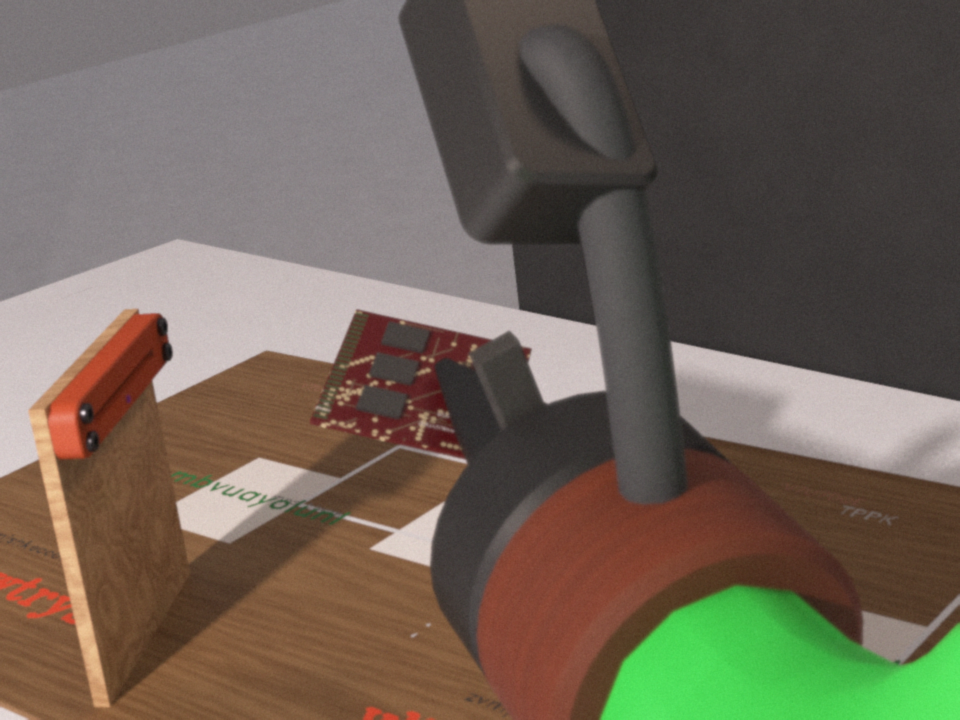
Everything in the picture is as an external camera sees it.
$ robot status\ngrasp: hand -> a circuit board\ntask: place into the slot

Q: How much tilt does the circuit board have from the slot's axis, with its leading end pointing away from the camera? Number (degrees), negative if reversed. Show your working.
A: If it were straight, the circuit board would be seen about 76° from end-on
It's seen about 82° from end-on
Its tail end leans 82 - 76 = 6° away from the camera, so its leading end points toward the camera
Answer: -6
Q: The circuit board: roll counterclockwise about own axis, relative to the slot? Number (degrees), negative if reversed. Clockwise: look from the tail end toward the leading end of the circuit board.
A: 16
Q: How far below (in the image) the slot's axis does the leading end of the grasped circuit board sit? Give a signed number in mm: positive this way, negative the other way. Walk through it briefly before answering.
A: Leading end at (333, 364), slot at (124, 384)
Gap along the axis ≈ 57.9 mm
Pushed straight in, it lands at (124, 376)
Its miss has a component of 8.5 px up in the image
Scale that way ≈ 3.73 px/mm
Offset = 8.5 / 3.73 = 2.3 mm
Answer: -2.3
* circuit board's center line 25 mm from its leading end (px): (426, 385)
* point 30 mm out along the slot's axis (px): (232, 378)
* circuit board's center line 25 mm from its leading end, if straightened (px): (427, 358)
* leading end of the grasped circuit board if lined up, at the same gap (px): (334, 372)
